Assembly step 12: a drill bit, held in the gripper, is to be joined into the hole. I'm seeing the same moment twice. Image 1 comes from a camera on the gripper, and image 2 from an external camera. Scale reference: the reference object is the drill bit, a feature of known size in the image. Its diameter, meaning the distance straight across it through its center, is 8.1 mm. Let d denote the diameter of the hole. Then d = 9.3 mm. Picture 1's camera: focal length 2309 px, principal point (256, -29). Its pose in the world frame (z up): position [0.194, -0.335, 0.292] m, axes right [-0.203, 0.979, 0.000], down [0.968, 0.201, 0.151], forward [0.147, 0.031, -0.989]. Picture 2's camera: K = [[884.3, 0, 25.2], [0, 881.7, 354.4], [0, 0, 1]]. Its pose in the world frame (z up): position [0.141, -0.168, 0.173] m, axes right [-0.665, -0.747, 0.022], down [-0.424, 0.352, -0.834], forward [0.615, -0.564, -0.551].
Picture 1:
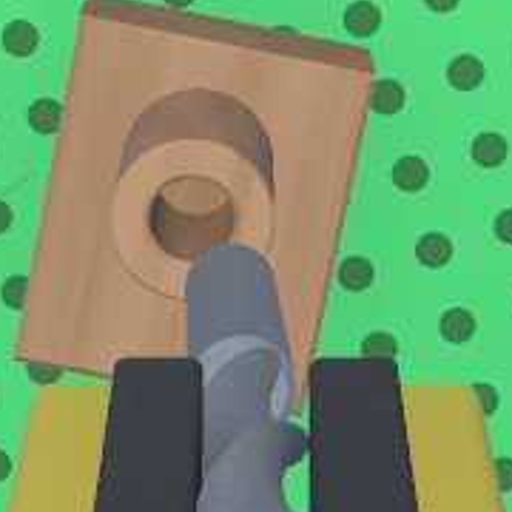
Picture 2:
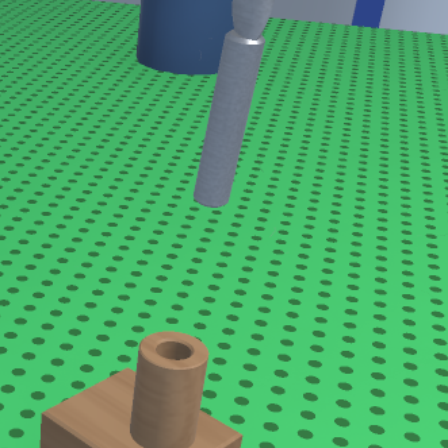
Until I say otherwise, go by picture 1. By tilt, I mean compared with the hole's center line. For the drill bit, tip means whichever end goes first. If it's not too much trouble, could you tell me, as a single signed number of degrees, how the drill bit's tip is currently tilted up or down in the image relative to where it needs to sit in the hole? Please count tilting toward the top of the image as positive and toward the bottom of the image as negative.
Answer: -4°
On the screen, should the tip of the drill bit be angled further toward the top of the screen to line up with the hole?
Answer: Yes
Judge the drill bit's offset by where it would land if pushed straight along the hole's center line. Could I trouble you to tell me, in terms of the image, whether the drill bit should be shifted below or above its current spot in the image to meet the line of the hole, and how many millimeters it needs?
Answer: Below, 6 mm
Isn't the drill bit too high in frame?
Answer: Yes
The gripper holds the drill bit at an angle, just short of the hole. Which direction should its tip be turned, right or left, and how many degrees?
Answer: Right, 2 degrees
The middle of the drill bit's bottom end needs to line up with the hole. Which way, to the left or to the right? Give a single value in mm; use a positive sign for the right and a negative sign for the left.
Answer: -5
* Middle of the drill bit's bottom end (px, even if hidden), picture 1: (230, 285)
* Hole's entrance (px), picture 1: (191, 221)
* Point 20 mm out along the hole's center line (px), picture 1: (186, 273)
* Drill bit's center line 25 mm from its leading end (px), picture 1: (238, 351)
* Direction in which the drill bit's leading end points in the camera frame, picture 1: [-0.04, -0.07, 1.00]
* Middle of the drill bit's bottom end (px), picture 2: (210, 200)
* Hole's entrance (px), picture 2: (173, 348)
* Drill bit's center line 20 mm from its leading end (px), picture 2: (228, 117)
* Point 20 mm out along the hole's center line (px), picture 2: (183, 281)
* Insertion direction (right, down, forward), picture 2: [-0.02, 0.83, 0.55]
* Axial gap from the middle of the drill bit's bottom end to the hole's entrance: 45 mm
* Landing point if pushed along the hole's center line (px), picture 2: (186, 364)
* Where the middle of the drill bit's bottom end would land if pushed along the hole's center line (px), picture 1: (234, 167)
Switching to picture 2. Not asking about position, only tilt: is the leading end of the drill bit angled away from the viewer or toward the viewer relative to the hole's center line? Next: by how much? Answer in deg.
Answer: 4° away
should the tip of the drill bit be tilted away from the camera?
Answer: no
